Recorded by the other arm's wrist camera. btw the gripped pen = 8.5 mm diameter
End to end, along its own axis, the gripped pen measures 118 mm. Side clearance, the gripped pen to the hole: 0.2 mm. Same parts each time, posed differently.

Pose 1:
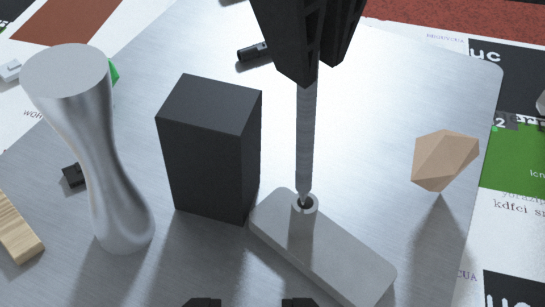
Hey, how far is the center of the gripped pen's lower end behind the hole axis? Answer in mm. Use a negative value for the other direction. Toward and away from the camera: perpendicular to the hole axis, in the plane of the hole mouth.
-1.9
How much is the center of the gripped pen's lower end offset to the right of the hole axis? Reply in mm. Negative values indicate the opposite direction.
-1.1
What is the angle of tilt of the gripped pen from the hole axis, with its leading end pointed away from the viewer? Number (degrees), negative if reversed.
3
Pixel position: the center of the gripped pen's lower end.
[302, 204]
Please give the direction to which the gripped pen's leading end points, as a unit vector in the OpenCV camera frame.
[0.03, 0.62, 0.78]
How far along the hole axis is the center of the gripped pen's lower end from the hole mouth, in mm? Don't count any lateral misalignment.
0.2 mm

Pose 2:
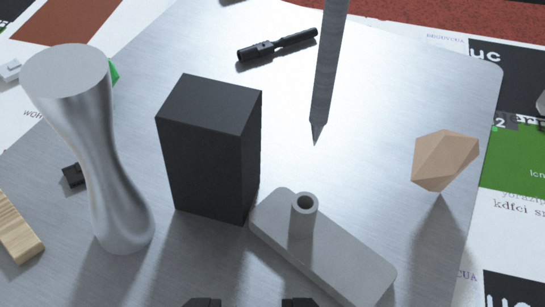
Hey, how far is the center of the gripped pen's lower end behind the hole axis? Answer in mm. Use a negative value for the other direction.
0.0
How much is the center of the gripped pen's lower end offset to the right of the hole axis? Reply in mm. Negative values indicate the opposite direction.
0.0
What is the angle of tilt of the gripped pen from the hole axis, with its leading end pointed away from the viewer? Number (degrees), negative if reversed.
0
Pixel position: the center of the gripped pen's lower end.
[314, 145]
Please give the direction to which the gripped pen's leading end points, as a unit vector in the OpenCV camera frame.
[-0.04, 0.65, 0.76]
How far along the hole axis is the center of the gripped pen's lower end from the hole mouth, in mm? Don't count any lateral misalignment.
46.8 mm

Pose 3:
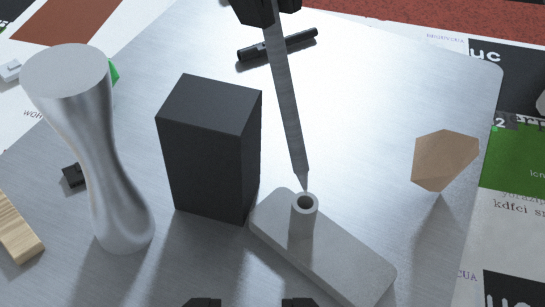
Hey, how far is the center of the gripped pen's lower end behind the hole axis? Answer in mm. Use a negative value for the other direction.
0.0
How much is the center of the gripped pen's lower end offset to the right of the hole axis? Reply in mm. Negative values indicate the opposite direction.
0.0
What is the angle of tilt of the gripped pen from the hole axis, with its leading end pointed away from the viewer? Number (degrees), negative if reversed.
-11
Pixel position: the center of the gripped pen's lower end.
[306, 194]
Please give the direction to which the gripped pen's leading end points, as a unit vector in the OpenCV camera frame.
[0.20, 0.79, 0.58]
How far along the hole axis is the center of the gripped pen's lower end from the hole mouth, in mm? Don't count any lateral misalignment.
7.1 mm

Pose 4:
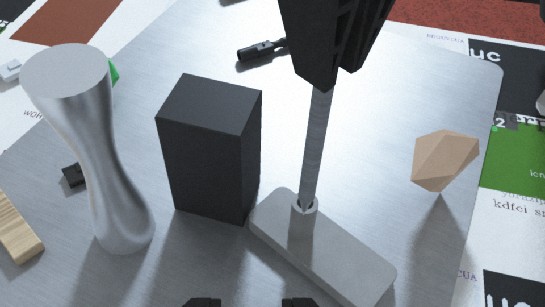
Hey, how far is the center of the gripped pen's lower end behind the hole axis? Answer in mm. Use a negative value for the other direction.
-8.0
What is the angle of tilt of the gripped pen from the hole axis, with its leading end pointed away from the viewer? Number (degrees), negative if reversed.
0
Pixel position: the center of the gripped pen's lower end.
[303, 214]
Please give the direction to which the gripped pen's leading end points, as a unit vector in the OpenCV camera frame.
[-0.04, 0.65, 0.76]
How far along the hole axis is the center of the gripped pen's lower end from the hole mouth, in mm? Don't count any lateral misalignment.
0.2 mm

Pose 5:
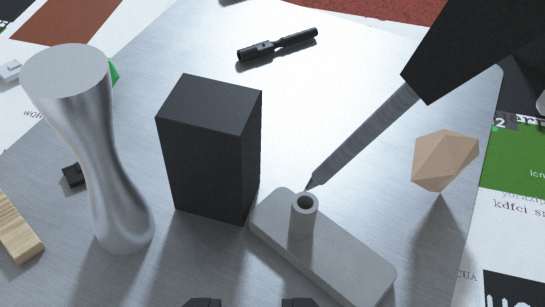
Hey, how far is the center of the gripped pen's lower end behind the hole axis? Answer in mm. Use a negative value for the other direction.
-0.9
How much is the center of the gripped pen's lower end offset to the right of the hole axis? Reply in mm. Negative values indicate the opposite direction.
-1.7
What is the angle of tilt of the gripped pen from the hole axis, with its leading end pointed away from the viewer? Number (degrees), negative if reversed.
5
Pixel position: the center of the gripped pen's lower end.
[303, 191]
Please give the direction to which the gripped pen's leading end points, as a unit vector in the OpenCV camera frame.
[-0.39, 0.48, 0.79]
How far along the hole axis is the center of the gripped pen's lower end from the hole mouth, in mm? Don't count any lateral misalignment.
10.8 mm

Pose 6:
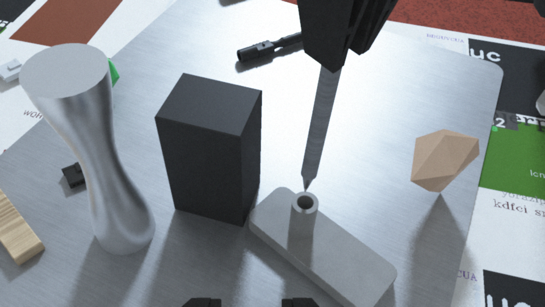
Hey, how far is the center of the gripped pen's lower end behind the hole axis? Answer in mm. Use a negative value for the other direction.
4.9
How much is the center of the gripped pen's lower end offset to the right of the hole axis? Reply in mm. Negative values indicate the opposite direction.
-1.0
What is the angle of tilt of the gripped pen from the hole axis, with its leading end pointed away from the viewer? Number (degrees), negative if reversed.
2
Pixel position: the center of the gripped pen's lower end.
[305, 191]
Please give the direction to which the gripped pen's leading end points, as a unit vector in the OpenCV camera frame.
[-0.06, 0.61, 0.79]
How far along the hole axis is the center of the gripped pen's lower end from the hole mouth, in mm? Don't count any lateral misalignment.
3.2 mm
